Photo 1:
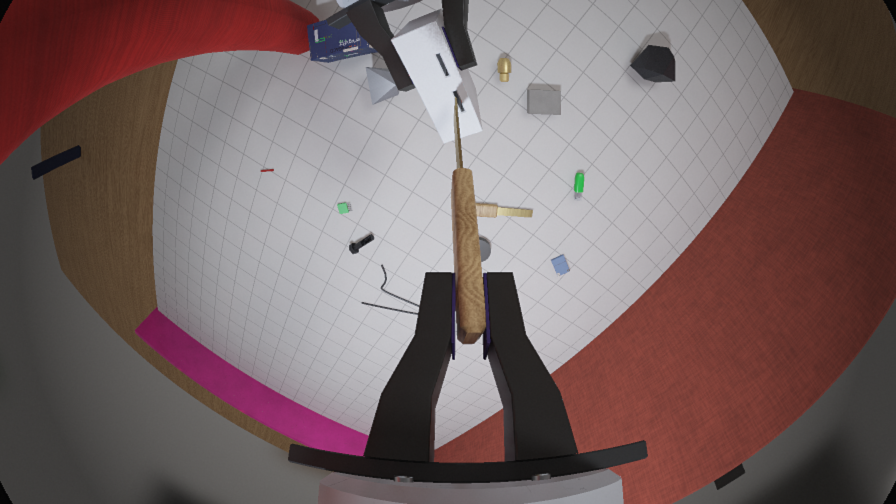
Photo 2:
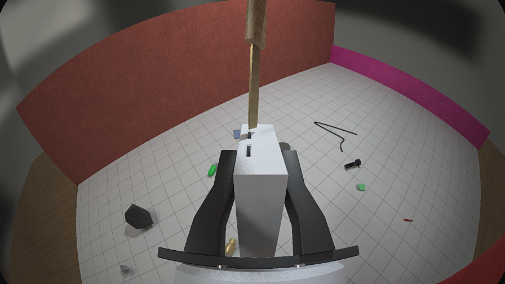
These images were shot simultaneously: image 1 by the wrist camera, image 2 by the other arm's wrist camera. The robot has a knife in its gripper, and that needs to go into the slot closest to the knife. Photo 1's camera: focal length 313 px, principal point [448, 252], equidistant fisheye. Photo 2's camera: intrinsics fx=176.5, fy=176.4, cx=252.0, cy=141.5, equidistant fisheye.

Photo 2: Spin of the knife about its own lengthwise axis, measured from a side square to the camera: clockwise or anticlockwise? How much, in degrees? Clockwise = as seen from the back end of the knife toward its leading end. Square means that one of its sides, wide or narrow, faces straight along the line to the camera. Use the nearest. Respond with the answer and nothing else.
clockwise, 24°
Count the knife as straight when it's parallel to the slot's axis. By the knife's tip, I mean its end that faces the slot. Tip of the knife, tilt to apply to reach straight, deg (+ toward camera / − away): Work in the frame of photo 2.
-12°
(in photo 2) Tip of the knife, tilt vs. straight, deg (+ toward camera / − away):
12°
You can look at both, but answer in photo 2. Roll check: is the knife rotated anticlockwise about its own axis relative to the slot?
no
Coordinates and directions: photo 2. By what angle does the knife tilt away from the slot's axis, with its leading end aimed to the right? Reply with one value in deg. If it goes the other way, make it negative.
-2
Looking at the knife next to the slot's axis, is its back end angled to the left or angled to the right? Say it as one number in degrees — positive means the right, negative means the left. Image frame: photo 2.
2
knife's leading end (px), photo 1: [454, 106]
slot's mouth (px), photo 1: [458, 101]
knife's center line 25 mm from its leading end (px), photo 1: [457, 132]
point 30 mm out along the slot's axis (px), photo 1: [459, 123]
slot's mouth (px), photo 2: [249, 134]
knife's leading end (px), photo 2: [252, 128]
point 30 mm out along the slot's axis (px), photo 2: [249, 93]
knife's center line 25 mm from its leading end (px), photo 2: [254, 93]
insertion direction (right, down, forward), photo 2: [0.00, 0.91, 0.41]
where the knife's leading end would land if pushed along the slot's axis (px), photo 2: [252, 134]
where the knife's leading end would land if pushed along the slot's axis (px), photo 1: [454, 103]
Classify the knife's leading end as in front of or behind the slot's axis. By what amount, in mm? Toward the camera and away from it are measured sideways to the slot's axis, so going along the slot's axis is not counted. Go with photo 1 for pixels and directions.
behind, 1.0 mm
